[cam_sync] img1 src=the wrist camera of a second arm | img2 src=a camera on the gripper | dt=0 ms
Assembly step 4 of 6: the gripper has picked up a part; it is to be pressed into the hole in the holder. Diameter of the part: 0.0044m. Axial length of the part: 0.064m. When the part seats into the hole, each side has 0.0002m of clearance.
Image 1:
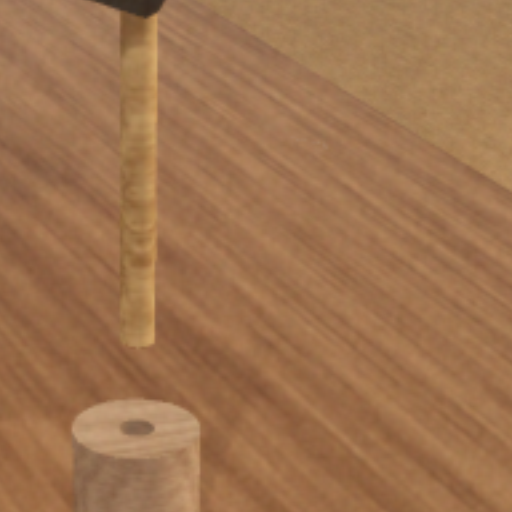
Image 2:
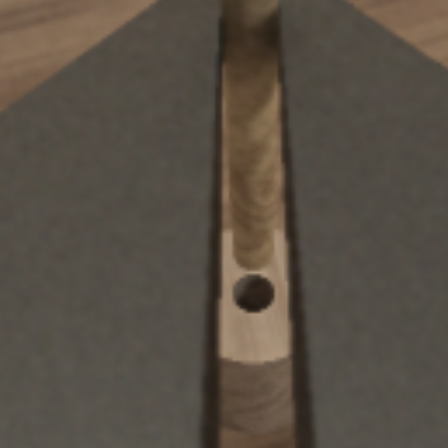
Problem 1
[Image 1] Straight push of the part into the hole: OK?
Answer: Yes. It's lined up and straight, so guide it straight in.
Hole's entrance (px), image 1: [136, 427]
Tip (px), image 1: [137, 341]
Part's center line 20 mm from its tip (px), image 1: [138, 194]
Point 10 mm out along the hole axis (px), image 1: [136, 359]
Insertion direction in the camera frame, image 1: [-0.02, 0.85, 0.53]
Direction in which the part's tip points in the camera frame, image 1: [-0.02, 0.85, 0.53]
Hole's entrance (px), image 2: [253, 293]
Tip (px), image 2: [253, 253]
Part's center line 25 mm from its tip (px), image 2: [252, 153]
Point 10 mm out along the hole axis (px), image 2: [253, 262]
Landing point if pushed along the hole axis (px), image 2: [254, 292]
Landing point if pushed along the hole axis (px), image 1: [137, 428]
